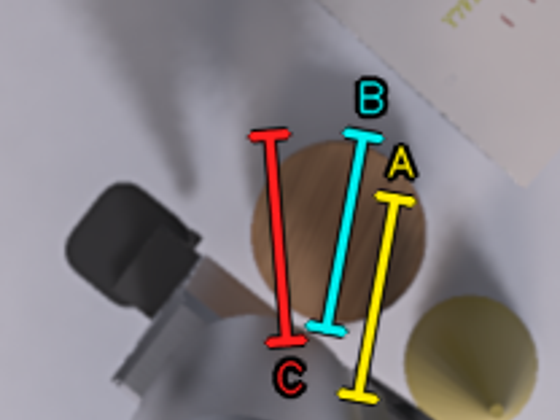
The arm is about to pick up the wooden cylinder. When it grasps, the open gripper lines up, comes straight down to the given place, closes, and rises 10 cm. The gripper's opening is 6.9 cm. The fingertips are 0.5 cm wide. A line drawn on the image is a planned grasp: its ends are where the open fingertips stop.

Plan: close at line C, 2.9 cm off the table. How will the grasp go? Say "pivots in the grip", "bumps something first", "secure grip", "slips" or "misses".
misses
